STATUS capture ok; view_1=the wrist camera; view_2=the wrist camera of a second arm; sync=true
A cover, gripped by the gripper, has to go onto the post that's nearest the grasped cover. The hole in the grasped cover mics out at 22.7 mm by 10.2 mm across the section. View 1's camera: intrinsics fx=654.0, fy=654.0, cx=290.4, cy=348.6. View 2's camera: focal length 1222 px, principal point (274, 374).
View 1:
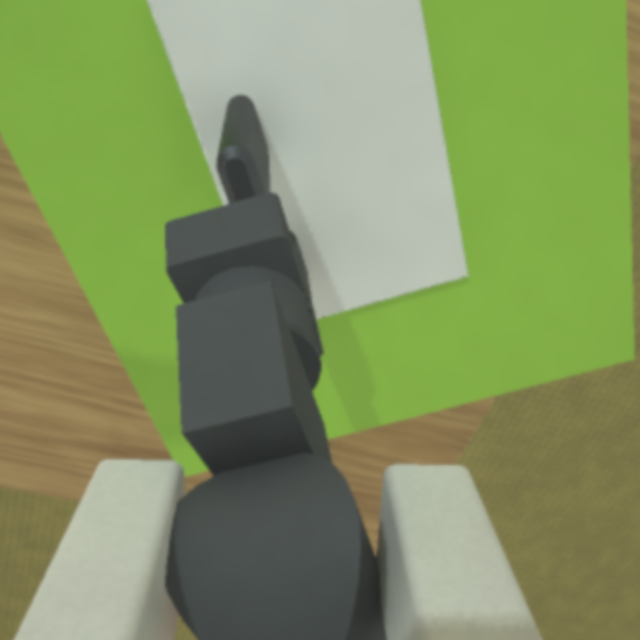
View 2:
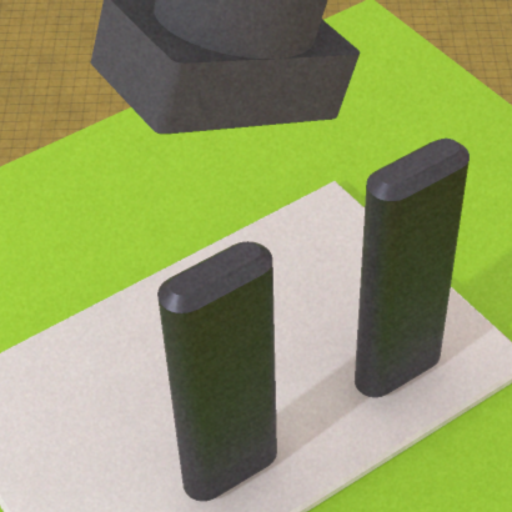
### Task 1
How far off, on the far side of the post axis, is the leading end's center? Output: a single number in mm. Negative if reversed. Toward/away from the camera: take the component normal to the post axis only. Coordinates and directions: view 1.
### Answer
2.3
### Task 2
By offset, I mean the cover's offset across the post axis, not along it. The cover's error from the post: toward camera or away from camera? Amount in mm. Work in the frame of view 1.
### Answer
Away from camera, 2.3 mm.
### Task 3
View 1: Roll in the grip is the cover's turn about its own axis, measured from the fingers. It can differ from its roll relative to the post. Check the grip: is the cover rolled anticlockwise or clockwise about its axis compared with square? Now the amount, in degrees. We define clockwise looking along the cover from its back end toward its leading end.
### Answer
13.9° anticlockwise
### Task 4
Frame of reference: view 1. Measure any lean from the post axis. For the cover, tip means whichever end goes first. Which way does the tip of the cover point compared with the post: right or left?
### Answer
Left
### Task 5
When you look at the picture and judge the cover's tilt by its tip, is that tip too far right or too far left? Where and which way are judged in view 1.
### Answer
The tip is too far left.
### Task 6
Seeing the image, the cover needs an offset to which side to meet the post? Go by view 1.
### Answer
The left
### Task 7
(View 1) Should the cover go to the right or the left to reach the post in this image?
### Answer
The left
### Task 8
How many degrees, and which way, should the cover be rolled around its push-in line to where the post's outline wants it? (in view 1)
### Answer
2.0° counterclockwise.
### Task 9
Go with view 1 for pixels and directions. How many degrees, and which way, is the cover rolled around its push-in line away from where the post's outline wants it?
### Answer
2.0° clockwise.
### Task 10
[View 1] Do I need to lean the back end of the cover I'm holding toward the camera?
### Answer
Yes.
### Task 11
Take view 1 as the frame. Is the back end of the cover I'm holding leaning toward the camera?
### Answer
No.
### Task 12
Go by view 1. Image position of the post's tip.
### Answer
(244, 195)
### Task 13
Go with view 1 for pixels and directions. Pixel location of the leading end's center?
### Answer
(246, 272)
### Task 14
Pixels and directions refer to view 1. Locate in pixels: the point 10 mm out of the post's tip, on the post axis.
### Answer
(243, 211)
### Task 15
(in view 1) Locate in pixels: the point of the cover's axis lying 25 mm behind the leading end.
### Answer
(262, 387)
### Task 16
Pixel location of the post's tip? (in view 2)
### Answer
(215, 268)
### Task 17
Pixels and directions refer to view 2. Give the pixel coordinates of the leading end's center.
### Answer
(216, 91)
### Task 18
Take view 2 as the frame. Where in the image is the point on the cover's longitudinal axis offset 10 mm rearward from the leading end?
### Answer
(235, 26)
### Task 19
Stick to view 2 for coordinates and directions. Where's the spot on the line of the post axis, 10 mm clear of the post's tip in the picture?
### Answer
(211, 223)
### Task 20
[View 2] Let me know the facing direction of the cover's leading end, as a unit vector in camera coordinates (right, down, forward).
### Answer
[-0.28, 0.74, 0.61]
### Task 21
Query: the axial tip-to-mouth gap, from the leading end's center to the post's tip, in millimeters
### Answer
34.5
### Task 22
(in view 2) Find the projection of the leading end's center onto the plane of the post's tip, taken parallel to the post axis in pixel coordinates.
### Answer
(227, 260)
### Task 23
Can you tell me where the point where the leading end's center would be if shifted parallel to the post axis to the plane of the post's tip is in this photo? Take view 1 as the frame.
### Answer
(248, 205)
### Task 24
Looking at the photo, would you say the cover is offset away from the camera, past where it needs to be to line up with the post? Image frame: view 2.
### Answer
Yes
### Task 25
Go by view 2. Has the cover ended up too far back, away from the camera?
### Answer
Yes
